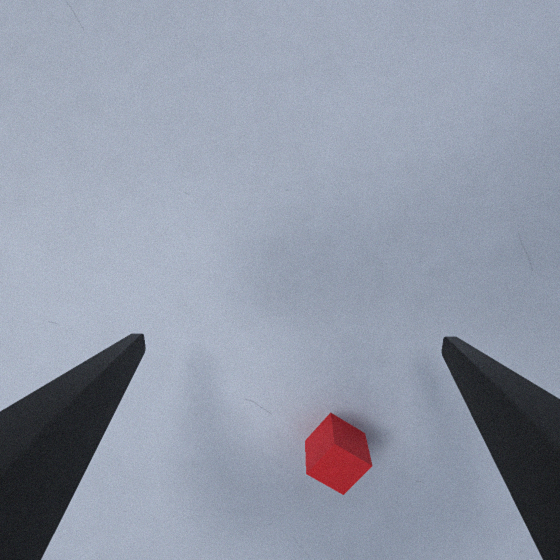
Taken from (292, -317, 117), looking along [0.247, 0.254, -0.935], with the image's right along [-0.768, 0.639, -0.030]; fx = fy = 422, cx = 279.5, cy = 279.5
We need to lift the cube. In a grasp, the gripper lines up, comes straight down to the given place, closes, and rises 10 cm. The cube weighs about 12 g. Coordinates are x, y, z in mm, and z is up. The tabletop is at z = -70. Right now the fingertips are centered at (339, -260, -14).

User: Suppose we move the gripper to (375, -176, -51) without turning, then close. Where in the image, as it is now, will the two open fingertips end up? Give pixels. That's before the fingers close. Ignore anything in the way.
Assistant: (238, 460) and (445, 464)

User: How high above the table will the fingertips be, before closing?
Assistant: 19 mm

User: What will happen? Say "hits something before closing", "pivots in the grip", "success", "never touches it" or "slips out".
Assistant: success

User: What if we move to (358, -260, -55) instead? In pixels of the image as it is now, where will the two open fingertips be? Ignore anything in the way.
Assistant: (145, 320) and (374, 322)

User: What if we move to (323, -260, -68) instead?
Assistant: (205, 266) and (432, 267)
